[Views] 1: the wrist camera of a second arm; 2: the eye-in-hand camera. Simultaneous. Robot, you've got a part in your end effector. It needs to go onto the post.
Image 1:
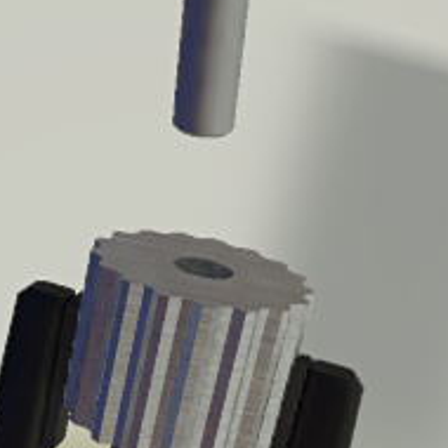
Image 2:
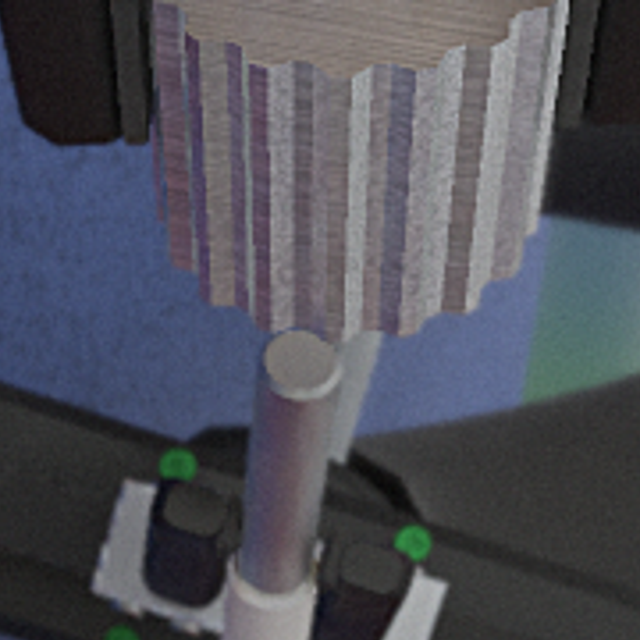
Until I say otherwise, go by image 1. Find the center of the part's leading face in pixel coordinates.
(203, 267)
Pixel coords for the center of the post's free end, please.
(202, 129)
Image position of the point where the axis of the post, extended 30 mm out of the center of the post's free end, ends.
(174, 389)
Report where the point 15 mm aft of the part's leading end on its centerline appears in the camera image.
(174, 394)
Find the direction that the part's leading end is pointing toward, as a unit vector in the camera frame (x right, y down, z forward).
[0.19, -0.90, -0.40]
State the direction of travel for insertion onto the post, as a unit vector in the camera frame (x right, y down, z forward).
[0.08, -0.86, -0.50]
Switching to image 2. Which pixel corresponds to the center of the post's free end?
(300, 360)
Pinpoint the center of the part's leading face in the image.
(346, 208)
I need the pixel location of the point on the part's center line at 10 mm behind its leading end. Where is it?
(351, 67)
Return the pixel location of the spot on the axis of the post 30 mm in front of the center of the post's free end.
(347, 6)
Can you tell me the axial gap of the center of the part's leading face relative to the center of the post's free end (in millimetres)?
15 mm
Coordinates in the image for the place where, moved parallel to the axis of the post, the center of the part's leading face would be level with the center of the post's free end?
(323, 360)
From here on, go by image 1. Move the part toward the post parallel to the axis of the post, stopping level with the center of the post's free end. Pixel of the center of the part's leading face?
(218, 132)
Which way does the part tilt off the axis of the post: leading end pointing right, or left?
right
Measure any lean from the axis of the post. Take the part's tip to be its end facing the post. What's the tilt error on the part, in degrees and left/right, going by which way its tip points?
6° right
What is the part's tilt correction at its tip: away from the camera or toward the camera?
The tip needs 6° toward the camera.
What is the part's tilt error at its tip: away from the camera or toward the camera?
The tip is off by 6° away from the camera.
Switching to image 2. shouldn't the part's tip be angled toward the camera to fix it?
no
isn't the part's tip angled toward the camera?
yes
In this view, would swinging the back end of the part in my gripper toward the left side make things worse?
Yes
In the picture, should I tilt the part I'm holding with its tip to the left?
Yes
